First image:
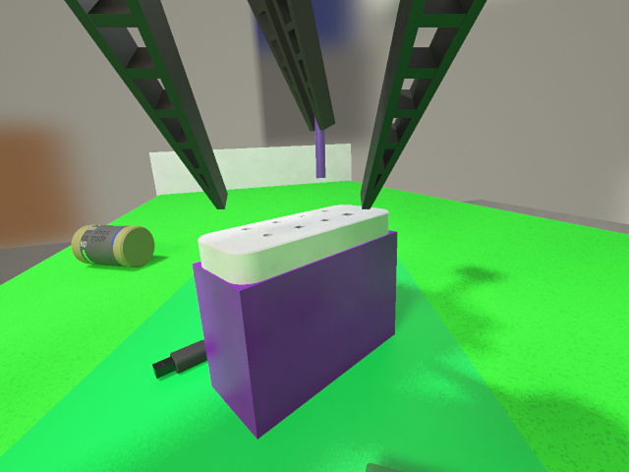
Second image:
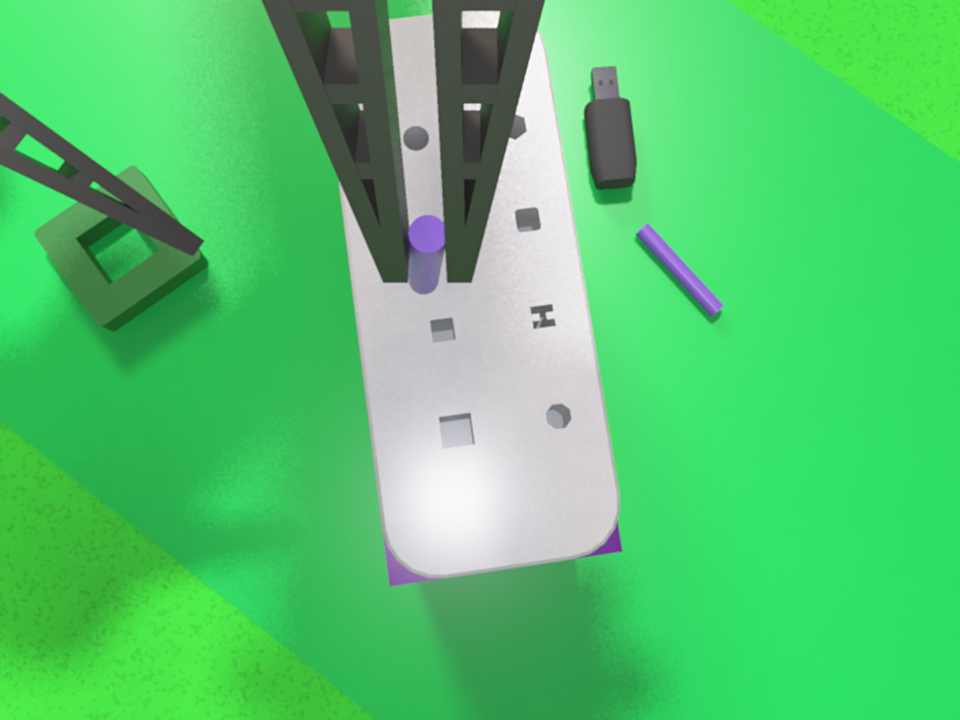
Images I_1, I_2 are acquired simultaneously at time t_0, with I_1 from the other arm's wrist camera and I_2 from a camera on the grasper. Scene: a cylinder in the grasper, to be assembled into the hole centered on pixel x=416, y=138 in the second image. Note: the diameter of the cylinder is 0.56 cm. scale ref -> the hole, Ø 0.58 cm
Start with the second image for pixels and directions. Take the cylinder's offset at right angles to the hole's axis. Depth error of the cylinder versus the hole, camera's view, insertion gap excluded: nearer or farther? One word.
nearer
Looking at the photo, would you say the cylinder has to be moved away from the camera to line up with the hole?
Yes
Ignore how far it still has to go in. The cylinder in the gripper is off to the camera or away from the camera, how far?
To the camera, 38.4 mm.
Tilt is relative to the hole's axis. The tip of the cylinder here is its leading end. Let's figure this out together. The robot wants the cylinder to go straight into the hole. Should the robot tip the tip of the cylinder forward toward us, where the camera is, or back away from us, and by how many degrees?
Forward toward us, 3.7 degrees.
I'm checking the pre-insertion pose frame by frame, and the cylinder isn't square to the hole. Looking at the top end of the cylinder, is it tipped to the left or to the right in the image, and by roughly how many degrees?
To the right, about 2.5°
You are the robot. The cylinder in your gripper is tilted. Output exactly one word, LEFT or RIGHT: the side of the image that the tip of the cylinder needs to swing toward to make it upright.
RIGHT
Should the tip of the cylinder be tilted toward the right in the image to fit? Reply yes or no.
yes
